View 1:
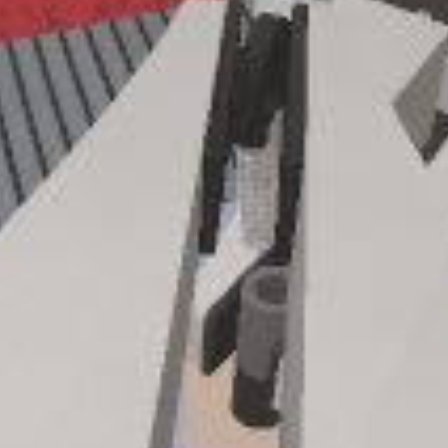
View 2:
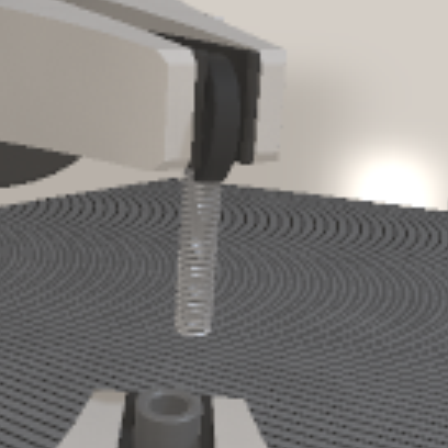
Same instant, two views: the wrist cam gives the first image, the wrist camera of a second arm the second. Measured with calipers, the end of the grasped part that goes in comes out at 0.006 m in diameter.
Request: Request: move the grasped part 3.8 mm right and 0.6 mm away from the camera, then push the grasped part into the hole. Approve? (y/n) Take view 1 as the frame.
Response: No. Swing the grasped part's tail end 2° right and 4° away from the camera, pivoting on its tip. Then make that move, and guide it straight in.
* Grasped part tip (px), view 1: (257, 237)
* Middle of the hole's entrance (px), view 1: (275, 287)
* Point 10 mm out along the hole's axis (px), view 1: (280, 246)
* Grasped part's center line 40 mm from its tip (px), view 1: (263, 40)
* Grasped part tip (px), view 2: (192, 329)
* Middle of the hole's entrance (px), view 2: (168, 402)
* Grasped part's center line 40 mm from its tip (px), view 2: (209, 69)
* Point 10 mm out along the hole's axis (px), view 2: (171, 347)
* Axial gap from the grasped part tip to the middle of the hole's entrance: 12.2 mm
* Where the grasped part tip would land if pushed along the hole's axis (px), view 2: (187, 395)
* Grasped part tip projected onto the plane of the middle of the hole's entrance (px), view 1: (252, 287)
